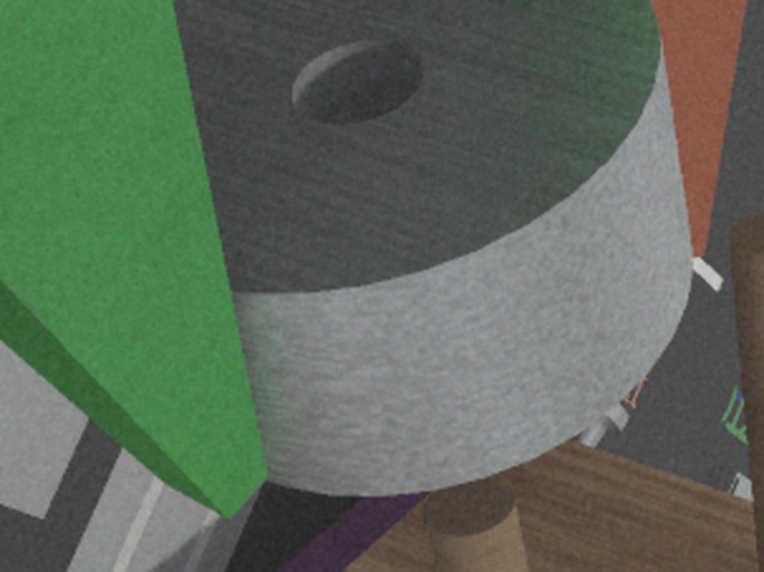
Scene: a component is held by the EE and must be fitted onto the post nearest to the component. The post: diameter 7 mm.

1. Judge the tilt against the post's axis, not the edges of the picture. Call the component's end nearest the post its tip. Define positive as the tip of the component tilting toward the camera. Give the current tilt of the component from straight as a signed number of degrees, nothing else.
-11

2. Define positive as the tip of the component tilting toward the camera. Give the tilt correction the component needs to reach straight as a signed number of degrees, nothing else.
11

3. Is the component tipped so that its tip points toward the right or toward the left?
Its tip points toward the right.

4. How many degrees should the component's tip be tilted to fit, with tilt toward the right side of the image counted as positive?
-4°

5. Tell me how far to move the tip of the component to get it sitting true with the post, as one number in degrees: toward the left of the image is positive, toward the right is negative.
4°
